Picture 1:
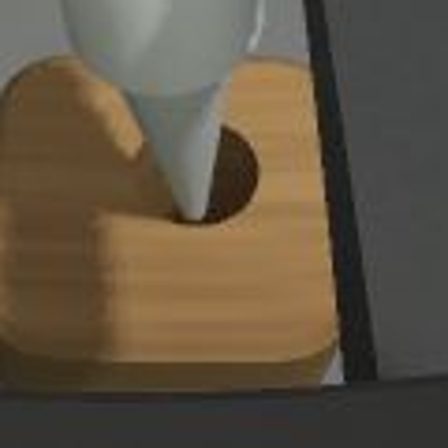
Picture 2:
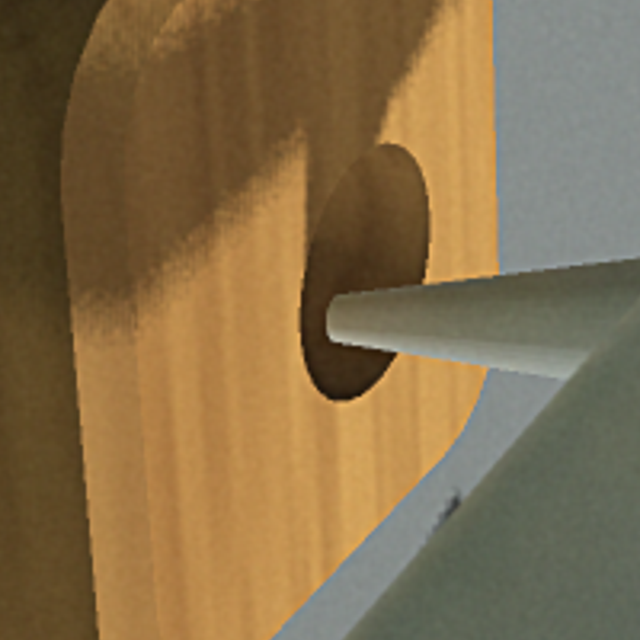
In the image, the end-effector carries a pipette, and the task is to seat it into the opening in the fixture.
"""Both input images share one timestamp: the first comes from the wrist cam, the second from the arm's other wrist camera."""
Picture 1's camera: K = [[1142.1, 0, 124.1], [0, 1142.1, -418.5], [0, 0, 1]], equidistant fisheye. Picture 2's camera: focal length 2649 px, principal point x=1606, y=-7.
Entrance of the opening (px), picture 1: x=195, y=171
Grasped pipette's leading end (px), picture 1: x=194, y=211
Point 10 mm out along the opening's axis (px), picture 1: x=200, y=125
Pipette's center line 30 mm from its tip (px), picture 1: x=169, y=43
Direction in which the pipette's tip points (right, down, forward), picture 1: [0.11, 0.86, 0.50]
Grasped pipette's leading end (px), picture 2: x=338, y=318
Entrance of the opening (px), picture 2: x=368, y=271
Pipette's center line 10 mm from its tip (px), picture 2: x=541, y=322
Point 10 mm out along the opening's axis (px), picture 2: x=561, y=298
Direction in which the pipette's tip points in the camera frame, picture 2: [-1.00, -0.02, 0.02]
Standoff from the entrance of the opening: 1 mm
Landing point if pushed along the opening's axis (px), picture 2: x=312, y=314
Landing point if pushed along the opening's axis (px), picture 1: x=193, y=216
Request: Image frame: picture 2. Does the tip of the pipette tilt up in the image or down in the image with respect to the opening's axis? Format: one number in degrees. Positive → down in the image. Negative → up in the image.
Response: 7
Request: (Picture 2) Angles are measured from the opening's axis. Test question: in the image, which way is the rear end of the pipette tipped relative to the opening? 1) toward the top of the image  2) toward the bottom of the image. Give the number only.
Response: 1
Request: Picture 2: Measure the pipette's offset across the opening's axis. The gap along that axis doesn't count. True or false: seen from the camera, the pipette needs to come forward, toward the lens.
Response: False
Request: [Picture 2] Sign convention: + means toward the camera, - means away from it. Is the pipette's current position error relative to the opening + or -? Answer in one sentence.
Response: The error is +.
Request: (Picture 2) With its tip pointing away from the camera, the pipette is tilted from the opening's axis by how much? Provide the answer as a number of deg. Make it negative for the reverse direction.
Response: 1
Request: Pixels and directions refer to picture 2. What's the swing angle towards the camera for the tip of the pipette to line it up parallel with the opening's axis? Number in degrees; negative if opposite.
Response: 1
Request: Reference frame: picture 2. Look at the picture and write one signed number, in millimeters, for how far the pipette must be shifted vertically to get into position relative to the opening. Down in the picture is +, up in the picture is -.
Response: -2 mm
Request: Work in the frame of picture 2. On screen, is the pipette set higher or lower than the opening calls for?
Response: lower
